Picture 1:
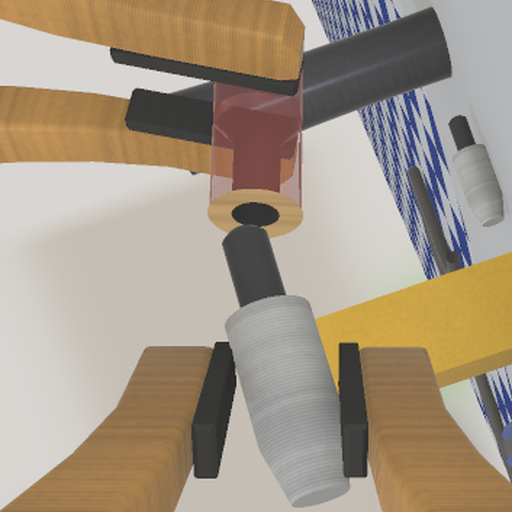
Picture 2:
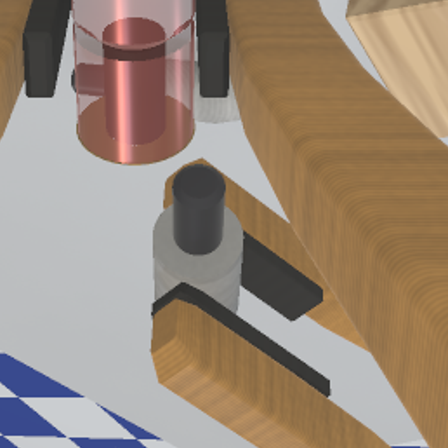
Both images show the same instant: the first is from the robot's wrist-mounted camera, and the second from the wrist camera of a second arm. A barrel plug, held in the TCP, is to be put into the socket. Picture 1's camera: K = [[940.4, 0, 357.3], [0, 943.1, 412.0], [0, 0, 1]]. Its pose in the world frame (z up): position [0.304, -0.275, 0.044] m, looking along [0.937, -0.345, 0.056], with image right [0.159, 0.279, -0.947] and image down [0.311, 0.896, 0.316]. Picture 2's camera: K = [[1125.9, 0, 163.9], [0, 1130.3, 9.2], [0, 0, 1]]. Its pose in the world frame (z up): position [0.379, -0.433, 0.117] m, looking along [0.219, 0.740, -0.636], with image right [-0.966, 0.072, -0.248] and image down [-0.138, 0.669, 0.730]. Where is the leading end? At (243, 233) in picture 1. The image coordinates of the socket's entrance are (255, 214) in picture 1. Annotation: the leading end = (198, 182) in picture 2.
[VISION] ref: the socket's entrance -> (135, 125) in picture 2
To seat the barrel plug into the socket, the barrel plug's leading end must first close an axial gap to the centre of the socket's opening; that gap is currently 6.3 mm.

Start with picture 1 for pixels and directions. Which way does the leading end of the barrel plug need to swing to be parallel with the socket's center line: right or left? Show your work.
Leading end at (243, 233)
30 mm back along its center line: (314, 473)
If it were straight, that would be at (236, 483)
The difference has a component of 77.4 px right
At about 9.35 px/mm, that's 77.4 / 9.35 = 8.3 mm
Its rear end leans asin(8.3 / 30) = 16° that way, so its leading end points left
=> right
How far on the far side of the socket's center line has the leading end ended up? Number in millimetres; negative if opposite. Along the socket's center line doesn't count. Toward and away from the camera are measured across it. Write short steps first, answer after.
Picture 1: leading end at (243, 233), socket at (255, 214)
Picture 2: leading end at (198, 182), socket at (135, 125)
Let g be the gap along the axis, d the offset away from picture 1's camera, and s the offset to the right in picture 1
s ≈ -1.4 mm
In picture 1 it looks 2.2 mm out along the axis: 0.86 g + 0.5 d = 2.2
In picture 2 it looks 6.3 mm across the axis (right is positive): -1.0 d + 0.01 s = 6.3
Solving: g = 6.2 mm, d = -6.3 mm
=> -6.3
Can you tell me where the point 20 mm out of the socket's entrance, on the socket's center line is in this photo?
(252, 363)
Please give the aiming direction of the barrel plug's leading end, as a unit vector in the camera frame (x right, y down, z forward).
[-0.29, -0.91, 0.29]
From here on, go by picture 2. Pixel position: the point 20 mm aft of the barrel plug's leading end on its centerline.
(197, 276)
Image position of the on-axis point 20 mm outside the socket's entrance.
(138, 269)
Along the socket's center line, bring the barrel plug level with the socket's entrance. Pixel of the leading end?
(199, 134)
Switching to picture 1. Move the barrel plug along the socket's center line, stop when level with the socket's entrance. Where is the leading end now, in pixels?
(244, 186)
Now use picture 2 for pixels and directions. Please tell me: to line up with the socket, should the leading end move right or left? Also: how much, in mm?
left, 6.4 mm
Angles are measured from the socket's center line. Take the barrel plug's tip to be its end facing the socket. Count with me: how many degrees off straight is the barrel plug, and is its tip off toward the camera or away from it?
16 degrees, toward the camera.
